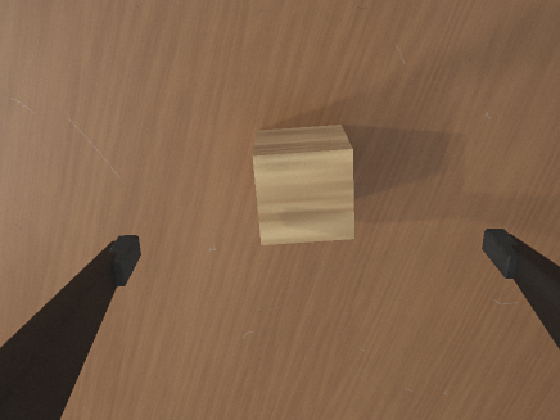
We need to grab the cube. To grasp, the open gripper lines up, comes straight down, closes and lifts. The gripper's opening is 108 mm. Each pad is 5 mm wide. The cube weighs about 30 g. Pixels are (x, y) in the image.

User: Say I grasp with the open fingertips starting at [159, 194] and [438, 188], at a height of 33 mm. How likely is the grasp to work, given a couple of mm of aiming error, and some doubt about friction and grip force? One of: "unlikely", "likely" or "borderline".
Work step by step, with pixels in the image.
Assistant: Way in: clear.
The fingers overlap it by 4 mm from their tips.
Width at the pads: 36 mm
Once gripped, the pads press on it head-on.
Weight: about 30 g
Center of mass: [303, 182], 2 mm horizontally from the middle of where it's gripped
The pads can hold that.
Answer: likely
